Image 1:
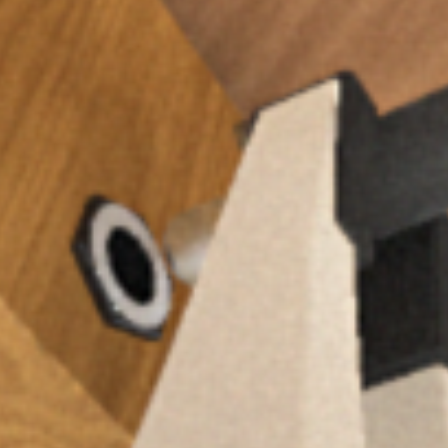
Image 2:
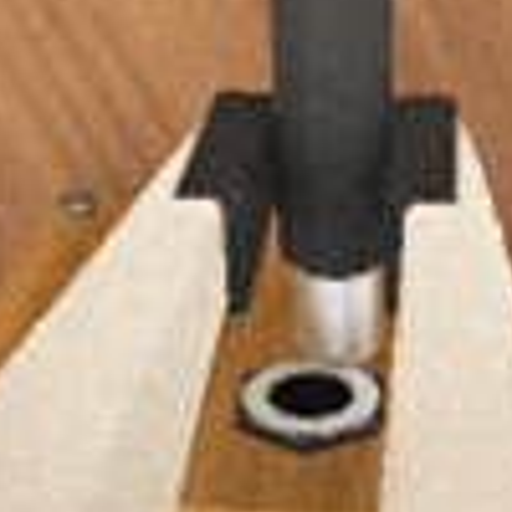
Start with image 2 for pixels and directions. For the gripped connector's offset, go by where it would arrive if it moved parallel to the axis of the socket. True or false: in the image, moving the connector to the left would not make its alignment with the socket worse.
True

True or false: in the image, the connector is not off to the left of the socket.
True

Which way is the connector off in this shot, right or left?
It's off to the right.

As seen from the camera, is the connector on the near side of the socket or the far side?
far

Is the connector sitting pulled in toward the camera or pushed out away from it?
Pushed out away from the camera, 2.6 mm.
